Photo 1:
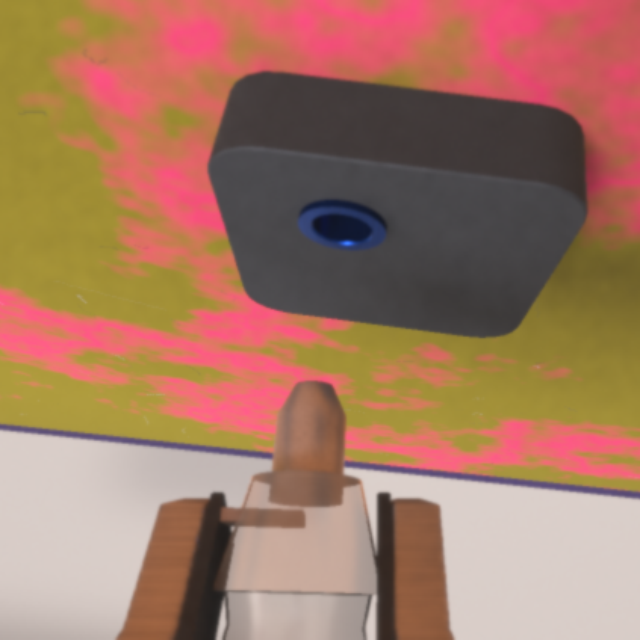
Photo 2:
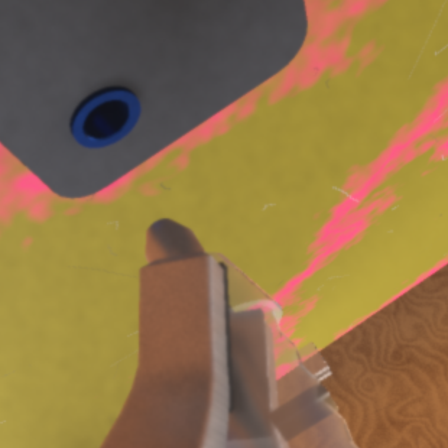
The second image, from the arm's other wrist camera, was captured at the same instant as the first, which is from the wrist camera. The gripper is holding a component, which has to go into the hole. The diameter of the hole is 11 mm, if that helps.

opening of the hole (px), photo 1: (341, 229)
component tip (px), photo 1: (314, 385)
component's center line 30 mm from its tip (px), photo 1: (297, 609)
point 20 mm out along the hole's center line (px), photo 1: (323, 334)
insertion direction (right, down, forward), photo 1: [0.12, -0.85, 0.52]
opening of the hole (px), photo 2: (107, 120)
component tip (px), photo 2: (159, 228)
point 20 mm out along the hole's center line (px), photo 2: (149, 187)
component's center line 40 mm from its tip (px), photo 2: (259, 397)
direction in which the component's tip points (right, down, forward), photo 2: [-0.45, -0.75, 0.48]
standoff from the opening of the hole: 2.94 cm
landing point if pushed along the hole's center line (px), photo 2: (97, 127)
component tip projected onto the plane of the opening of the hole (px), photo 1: (342, 223)

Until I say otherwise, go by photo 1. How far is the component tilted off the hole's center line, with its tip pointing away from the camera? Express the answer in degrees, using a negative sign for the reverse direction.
1

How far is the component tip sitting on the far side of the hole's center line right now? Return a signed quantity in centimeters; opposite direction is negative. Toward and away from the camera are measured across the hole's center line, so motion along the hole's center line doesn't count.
-0.26

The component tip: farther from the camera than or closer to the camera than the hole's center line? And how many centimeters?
closer, 0.26 cm
